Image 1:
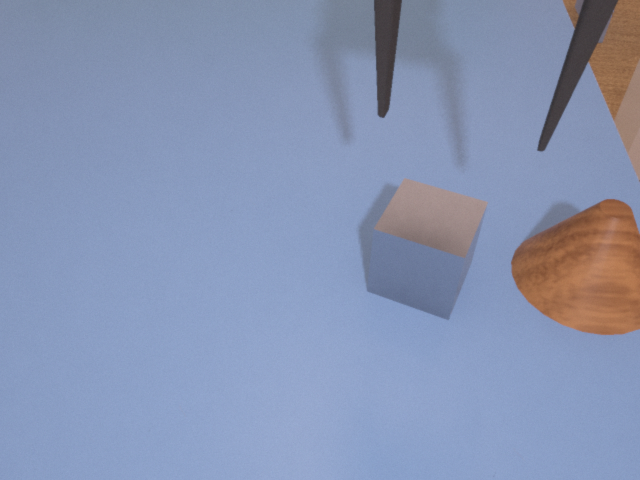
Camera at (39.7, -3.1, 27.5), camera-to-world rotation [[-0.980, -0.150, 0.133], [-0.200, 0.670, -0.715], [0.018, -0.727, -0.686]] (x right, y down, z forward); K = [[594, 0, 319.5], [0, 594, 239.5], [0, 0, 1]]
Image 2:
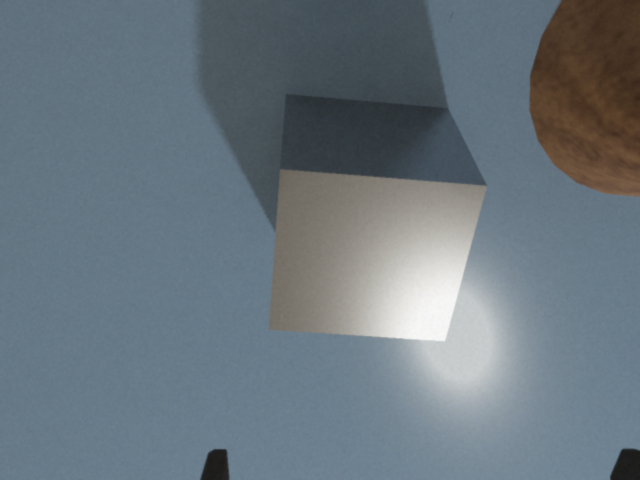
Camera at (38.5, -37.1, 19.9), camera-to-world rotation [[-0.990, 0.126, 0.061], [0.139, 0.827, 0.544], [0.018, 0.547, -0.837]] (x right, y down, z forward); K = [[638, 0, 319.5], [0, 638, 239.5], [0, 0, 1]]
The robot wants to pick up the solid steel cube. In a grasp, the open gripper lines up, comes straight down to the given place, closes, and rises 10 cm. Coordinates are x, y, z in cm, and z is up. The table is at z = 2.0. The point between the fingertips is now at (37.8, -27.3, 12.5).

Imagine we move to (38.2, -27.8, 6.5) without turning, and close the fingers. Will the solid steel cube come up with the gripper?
Yes
